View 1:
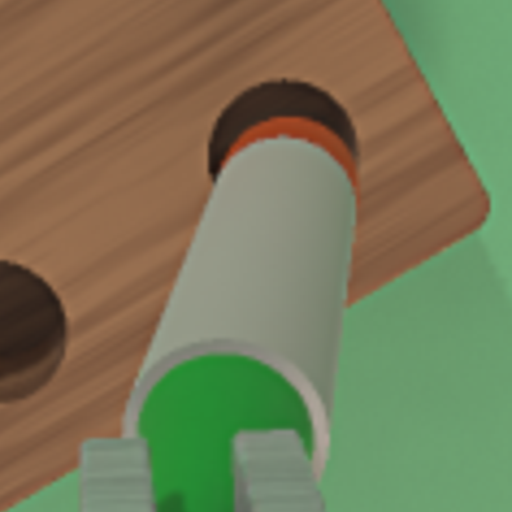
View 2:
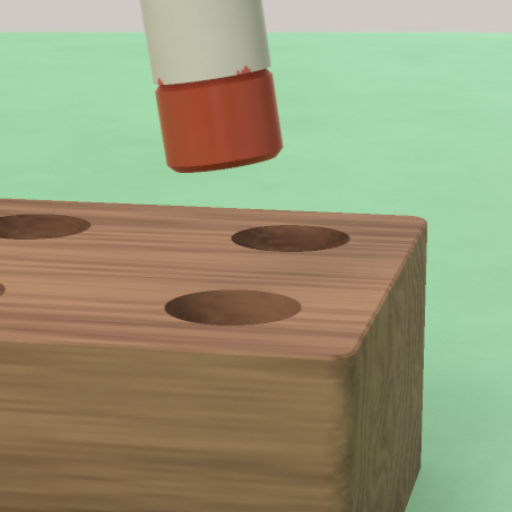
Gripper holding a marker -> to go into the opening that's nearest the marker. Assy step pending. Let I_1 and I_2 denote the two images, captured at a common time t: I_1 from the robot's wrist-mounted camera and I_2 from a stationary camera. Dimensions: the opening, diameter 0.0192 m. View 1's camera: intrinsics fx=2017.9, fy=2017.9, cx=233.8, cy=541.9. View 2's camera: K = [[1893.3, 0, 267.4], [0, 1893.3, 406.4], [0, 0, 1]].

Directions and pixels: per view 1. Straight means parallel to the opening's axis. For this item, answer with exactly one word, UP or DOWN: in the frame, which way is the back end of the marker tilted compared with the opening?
DOWN
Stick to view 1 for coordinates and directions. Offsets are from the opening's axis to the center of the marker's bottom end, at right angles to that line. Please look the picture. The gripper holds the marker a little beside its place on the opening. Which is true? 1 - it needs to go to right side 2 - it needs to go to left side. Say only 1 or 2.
1
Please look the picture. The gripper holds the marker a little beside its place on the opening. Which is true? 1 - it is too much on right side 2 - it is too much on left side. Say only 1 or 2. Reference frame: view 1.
2
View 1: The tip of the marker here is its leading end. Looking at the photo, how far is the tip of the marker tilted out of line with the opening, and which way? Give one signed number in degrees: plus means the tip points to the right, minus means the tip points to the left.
9.1°
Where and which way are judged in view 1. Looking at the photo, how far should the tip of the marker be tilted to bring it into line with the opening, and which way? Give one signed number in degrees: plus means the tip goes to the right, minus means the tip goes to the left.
-9.1°
